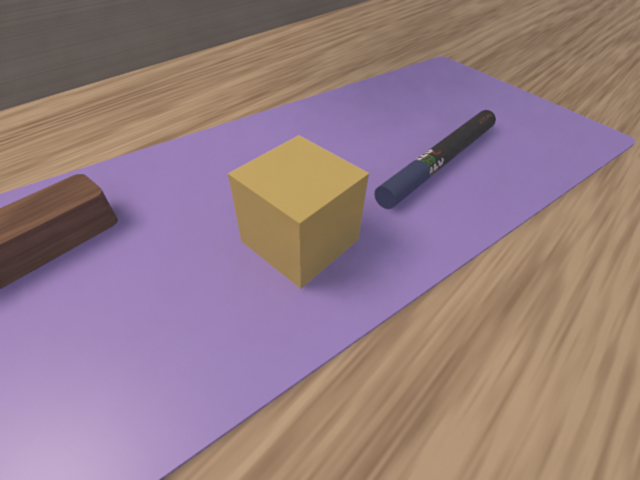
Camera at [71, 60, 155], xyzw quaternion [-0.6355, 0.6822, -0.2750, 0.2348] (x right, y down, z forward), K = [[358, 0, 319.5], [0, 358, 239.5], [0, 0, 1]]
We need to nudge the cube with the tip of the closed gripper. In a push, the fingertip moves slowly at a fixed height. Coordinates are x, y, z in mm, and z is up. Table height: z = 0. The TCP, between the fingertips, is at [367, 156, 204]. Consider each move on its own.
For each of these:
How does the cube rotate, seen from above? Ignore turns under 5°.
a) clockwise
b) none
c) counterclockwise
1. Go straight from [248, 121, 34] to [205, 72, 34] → c
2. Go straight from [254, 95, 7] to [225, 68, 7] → b
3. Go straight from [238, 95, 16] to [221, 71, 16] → b
